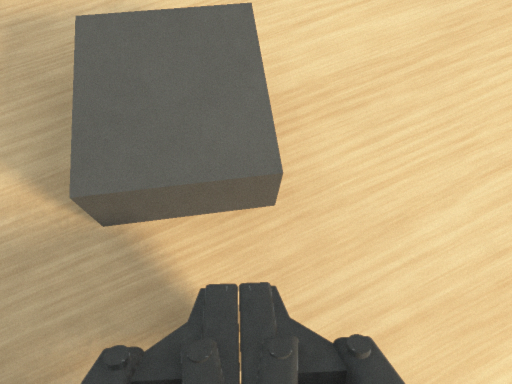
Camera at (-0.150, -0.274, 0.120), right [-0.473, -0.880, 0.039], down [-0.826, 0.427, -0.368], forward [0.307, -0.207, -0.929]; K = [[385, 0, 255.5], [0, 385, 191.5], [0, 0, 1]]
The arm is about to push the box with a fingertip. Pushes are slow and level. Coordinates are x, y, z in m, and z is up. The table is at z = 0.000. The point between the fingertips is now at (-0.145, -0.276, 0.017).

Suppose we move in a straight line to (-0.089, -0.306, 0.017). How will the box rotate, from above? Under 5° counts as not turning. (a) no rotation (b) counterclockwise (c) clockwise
b

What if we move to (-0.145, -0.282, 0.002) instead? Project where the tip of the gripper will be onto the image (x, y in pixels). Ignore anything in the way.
(257, 315)

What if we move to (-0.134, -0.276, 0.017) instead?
(218, 281)
